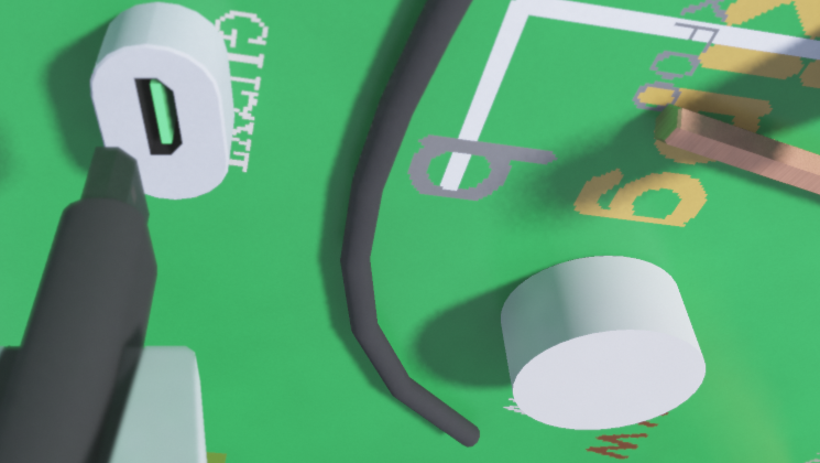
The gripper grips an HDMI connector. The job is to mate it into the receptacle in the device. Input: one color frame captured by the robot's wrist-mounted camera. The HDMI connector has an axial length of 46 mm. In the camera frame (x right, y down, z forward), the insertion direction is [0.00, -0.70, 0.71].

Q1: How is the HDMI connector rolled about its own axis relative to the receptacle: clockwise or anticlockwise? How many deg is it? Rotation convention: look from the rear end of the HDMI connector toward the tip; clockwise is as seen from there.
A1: 0°
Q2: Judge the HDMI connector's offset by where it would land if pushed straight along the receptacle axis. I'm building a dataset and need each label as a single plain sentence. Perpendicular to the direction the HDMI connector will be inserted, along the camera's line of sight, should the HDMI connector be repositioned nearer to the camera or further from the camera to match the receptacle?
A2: It should be repositioned further from the camera.
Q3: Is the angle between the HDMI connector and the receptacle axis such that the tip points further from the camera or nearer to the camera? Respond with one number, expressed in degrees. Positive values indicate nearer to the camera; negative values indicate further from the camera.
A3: 0
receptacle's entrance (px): [160, 118]
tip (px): [125, 186]
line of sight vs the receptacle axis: 43°
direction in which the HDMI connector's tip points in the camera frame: [0.00, -0.70, 0.71]
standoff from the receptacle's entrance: 18 mm
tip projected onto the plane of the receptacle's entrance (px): [148, 94]
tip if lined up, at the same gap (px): [139, 210]
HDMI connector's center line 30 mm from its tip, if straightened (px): [71, 407]
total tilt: 0°
